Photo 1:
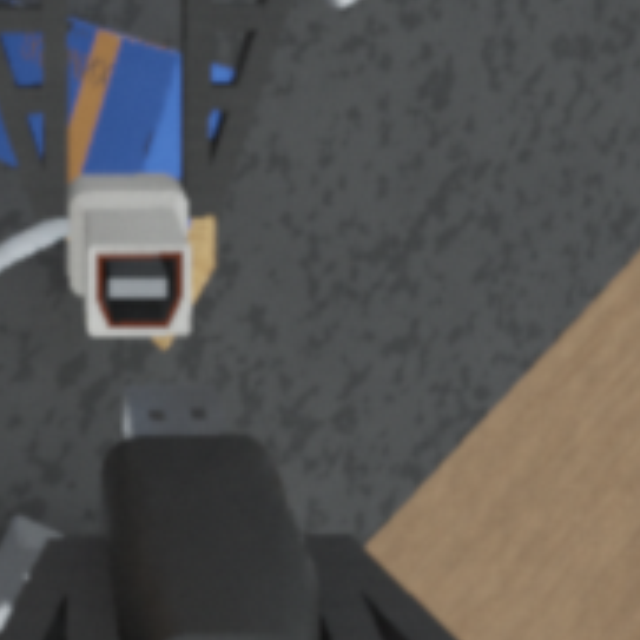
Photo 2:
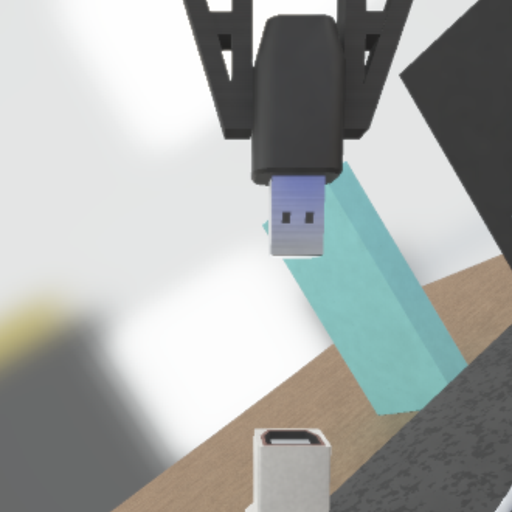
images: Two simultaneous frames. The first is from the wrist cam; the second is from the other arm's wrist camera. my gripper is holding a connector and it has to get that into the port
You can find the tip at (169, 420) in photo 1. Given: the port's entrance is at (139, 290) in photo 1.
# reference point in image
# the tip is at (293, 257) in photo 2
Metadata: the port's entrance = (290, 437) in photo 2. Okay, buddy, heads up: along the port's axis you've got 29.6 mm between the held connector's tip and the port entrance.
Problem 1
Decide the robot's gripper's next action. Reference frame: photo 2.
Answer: It's lined up and straight, so push it straight in.
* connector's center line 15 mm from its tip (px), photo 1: (191, 516)
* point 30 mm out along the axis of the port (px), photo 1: (169, 422)
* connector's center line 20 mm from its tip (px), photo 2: (296, 126)
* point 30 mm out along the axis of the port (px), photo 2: (293, 254)
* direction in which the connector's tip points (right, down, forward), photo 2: [0.00, 0.99, 0.13]
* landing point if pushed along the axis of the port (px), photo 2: (290, 437)
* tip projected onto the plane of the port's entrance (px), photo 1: (139, 290)
